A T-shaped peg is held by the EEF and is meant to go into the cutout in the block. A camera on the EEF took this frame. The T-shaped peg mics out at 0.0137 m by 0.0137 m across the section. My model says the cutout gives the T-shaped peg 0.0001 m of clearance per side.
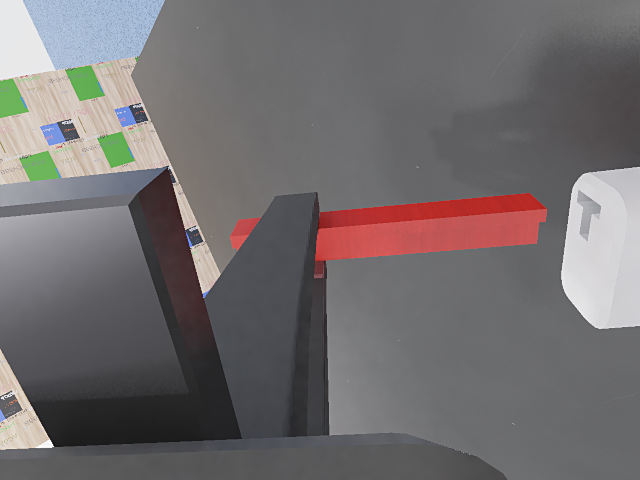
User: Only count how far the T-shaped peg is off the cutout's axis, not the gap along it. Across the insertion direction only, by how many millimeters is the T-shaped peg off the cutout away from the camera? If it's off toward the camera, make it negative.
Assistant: +1.5 mm
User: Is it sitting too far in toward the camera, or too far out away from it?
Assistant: Too far out away from it
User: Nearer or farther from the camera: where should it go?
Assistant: nearer
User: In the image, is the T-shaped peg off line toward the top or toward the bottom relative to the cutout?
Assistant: Toward the top
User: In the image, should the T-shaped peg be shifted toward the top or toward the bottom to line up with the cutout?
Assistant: Toward the bottom
